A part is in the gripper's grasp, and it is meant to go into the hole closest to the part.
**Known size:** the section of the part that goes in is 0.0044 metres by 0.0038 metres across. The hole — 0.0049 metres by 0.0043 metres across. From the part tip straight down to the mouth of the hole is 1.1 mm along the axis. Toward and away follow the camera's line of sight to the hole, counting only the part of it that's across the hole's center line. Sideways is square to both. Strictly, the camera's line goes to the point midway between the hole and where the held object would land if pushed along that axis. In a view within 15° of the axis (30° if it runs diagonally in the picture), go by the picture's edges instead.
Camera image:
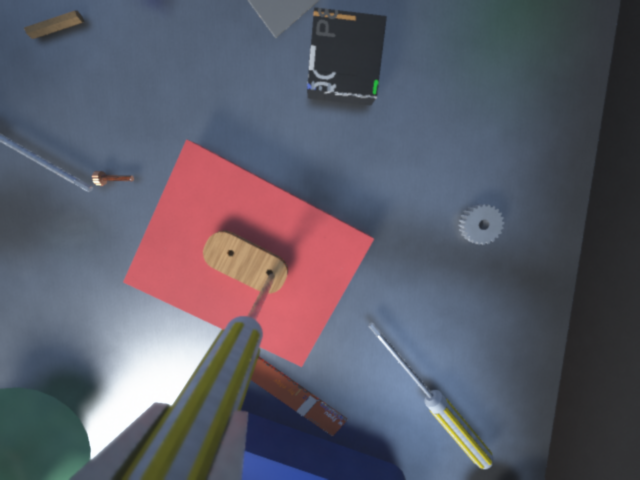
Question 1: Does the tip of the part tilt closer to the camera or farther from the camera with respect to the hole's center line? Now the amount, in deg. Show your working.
Tip at (272, 276)
50 mm back along its center line: (257, 305)
If it were straight, that would be at (257, 305)
The difference has a component of 0.0 px farther from the camera
At about 1.95 px/mm, that's 0.0 / 1.95 = 0.0 mm
Its rear end leans asin(0.0 / 50) = 0° that way
Final answer: 0 degrees
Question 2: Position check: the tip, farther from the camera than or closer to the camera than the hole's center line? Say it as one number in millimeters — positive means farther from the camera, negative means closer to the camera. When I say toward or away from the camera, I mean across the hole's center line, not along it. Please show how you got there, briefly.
Tip at (272, 276), hole at (269, 272)
Gap along the axis ≈ 1.1 mm
Pushed straight in, it lands at (272, 276)
Its miss has a component of 2.0 px farther from the camera
Scale that way ≈ 1.48 px/mm
Offset = 2.0 / 1.48 = 1.4 mm
Final answer: 1.4
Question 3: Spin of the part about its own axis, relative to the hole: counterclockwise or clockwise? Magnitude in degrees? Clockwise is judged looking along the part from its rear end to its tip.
Hard to tell from this view: probably between 8 degrees counterclockwise and 44 degrees counterclockwise. A closer look or another angle would help.
